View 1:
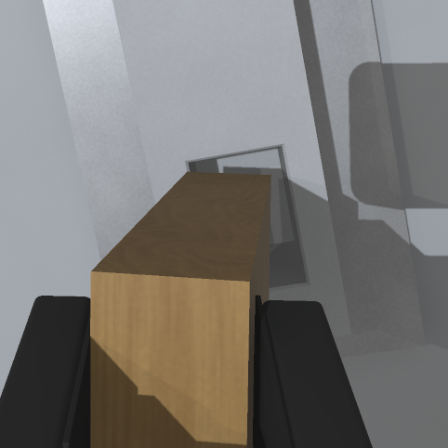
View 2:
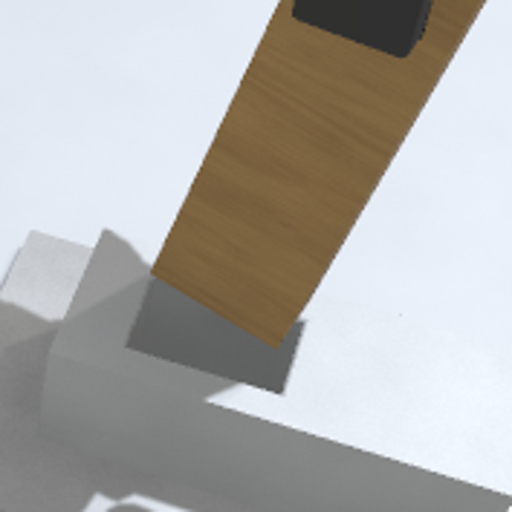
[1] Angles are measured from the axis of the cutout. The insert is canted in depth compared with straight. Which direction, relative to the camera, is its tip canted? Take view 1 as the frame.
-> Away from the camera

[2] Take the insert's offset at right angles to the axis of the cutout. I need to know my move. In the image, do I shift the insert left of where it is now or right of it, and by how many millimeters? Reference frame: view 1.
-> Right of it, 5.6 mm

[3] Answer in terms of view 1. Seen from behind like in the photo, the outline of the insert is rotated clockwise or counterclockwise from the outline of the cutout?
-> clockwise

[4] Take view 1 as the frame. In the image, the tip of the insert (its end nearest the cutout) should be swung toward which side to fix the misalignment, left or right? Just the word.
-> left

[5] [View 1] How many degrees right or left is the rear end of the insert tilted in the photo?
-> 5° left.

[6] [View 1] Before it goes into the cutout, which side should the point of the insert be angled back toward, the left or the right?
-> It should be angled back toward the left.
